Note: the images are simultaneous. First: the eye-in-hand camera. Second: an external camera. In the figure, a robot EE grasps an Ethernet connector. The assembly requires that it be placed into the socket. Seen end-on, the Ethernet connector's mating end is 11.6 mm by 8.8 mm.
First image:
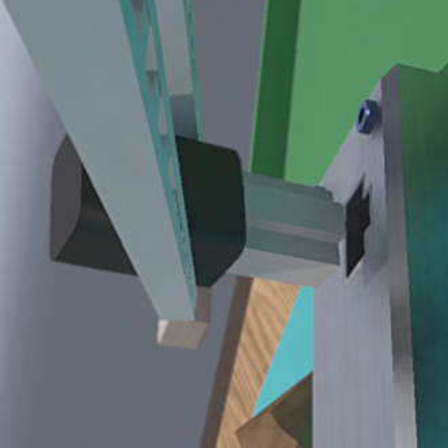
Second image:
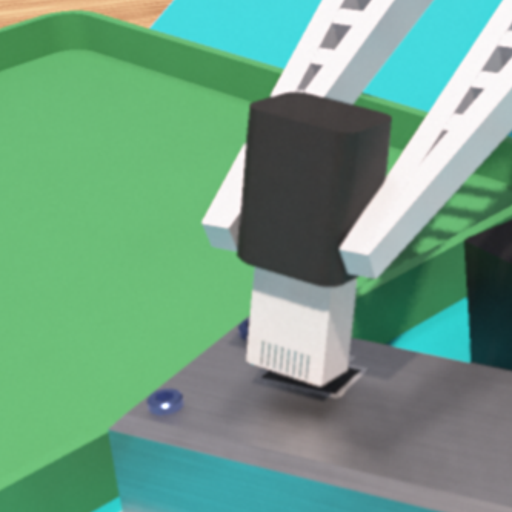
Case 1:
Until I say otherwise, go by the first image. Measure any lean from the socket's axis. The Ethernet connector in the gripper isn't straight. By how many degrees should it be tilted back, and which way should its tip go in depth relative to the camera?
12°, tip toward the camera
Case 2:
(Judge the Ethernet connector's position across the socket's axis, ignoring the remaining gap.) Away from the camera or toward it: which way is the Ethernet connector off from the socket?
away
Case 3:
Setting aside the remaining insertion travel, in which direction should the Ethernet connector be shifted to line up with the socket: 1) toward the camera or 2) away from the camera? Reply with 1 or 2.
1
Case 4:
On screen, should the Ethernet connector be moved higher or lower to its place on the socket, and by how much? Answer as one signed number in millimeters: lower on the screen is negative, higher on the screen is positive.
+2 mm
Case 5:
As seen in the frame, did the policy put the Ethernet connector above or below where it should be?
Below
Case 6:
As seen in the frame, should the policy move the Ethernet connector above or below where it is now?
Above
